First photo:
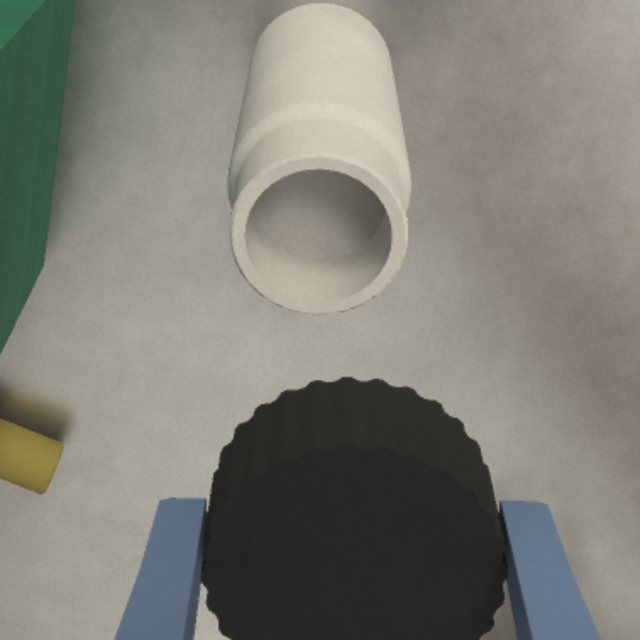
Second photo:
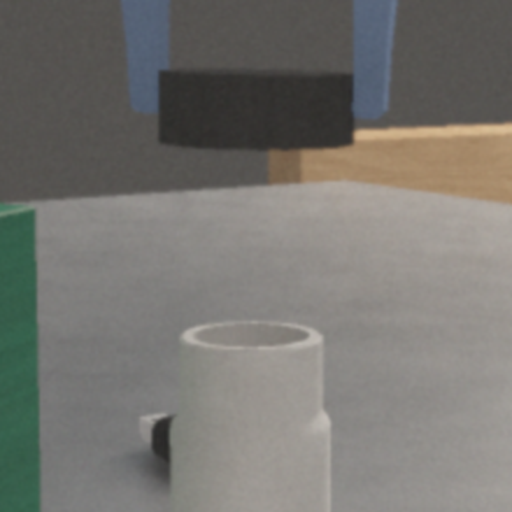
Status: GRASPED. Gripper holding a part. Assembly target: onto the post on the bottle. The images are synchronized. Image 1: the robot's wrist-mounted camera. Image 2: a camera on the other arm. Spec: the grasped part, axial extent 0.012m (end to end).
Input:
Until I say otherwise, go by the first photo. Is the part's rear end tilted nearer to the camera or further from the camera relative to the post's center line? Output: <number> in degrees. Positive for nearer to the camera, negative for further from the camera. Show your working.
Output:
Leading end at (351, 499)
10 mm back along its center line: (353, 562)
If it were straight, that would be at (353, 562)
The difference has a component of 0.3 px nearer to the camera
At about 7.55 px/mm, that's 0.3 / 7.55 = 0.0 mm
Its rear end leans asin(0.0 / 10) = 0° that way
Answer: 0

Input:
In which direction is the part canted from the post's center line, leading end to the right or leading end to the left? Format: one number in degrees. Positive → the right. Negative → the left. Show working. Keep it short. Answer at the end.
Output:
Leading end at (351, 499)
10 mm back along its center line: (353, 562)
If it were straight, that would be at (353, 562)
The difference has a component of 0.0 px to the left
At about 9.19 px/mm, that's 0.0 / 9.19 = 0.0 mm
Its rear end leans asin(0.0 / 10) = 0° that way
Answer: 0

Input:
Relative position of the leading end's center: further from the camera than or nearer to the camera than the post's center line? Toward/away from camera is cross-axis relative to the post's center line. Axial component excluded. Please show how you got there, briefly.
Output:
The first photo: leading end at (351, 499), post at (318, 237)
The second photo: leading end at (257, 142), post at (251, 335)
Let g be the gap along the axis, d the offset away from the first photo's camera, and s the offset to the right in the first photo
s ≈ 4.0 mm
In the first photo it looks 30.1 mm out along the axis: 0.46 g + 0.89 d - 0.02 s = 30.1
In the second photo it looks 32.5 mm out along the axis: 0.98 g - 0.2 d - 0.04 s = 32.5
Solving: g = 36.4 mm, d = 15.1 mm
Answer: Further

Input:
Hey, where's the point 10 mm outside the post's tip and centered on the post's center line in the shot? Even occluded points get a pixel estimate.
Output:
(317, 271)

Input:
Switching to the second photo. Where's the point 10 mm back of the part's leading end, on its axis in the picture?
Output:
(257, 83)

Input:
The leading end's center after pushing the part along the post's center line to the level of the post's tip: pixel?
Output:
(256, 353)

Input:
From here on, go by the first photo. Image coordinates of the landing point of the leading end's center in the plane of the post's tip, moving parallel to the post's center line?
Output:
(346, 328)

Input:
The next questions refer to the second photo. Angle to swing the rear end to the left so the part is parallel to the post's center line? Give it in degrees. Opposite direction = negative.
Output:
0
